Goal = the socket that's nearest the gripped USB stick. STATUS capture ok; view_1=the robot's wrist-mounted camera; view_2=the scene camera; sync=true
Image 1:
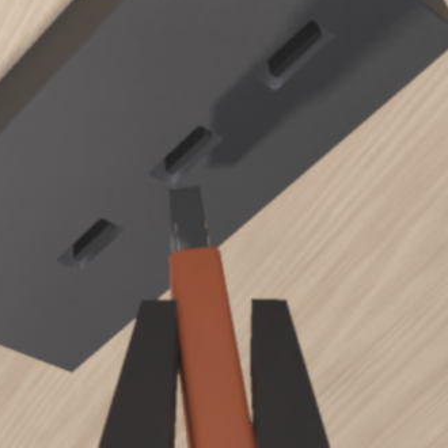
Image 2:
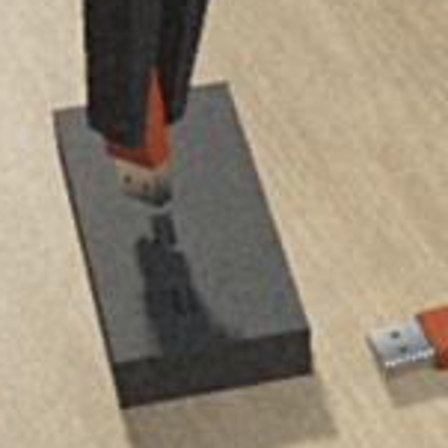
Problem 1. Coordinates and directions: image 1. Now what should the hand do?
Swing the gripped USB stick's tail end 4° nearer to the camera, pivoting on its tip. Turn it 41° clockwise, as seen from its tail end. Move the gripped USB stick 1.2 mm to the right and 4.8 mm nearer to the camera. Then push it straight in.
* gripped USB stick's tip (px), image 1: (184, 212)
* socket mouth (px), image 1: (185, 156)
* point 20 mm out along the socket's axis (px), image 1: (198, 255)
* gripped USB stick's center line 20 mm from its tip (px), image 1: (201, 327)
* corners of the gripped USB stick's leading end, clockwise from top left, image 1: (168, 187), (199, 184), (199, 236), (170, 239)
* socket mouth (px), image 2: (163, 230)
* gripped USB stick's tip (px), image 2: (146, 196)
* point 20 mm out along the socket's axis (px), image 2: (156, 161)
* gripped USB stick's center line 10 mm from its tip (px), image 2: (140, 162)
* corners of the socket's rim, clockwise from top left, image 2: (148, 215), (169, 212), (178, 244), (157, 248)
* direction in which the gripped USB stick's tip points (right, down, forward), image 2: [0.13, 0.79, 0.60]
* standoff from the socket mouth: 7.2 mm
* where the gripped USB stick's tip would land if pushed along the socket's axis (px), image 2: (149, 221)
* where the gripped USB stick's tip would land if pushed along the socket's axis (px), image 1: (180, 179)
